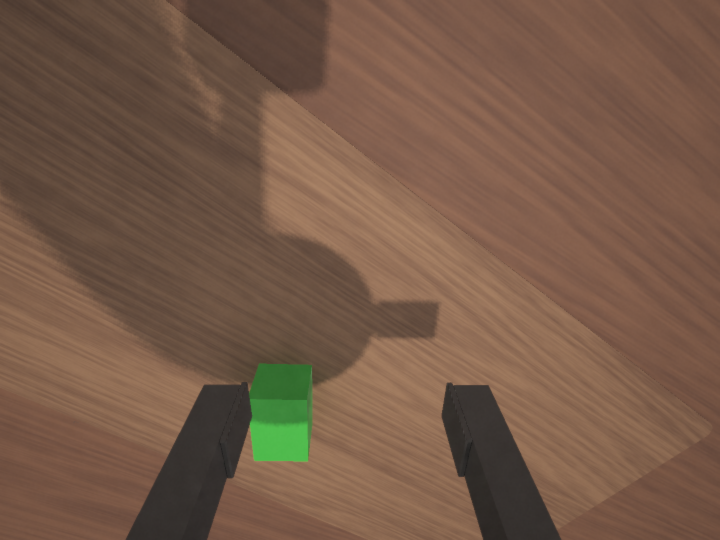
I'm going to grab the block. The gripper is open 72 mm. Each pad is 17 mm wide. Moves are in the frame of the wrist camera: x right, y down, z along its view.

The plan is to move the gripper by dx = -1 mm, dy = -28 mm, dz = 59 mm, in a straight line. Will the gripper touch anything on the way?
Yes

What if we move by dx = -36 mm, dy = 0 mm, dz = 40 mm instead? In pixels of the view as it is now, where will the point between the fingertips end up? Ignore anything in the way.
(275, 369)

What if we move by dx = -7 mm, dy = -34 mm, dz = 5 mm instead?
(331, 305)

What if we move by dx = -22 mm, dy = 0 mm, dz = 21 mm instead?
(298, 382)

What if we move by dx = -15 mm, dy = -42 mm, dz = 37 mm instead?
(317, 283)
